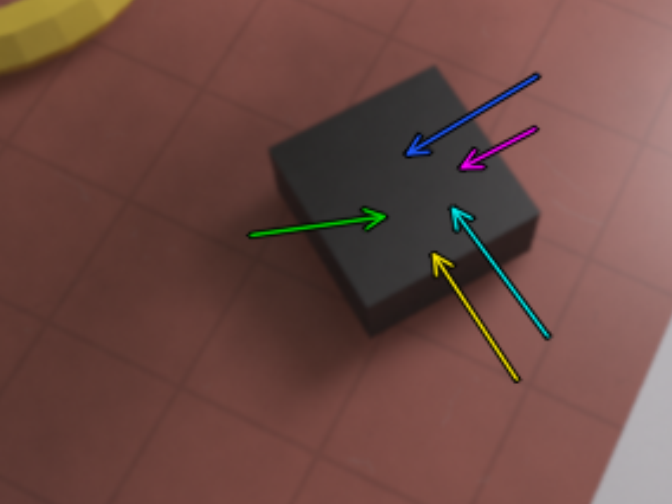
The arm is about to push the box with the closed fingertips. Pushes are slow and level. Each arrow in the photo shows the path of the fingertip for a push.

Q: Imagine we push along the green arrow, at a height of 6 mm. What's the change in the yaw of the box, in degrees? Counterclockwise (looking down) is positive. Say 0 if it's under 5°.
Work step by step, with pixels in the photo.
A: The push goes from [250, 235] to [383, 216].
In the photo, it goes mostly right.
The center of mass is at [402, 200]. Projected to the push's height, it's at [402, 213].
The push's line passes through the center of mass.
Pushing right, through the center of mass, slides it with almost no turn.
Answer: 0
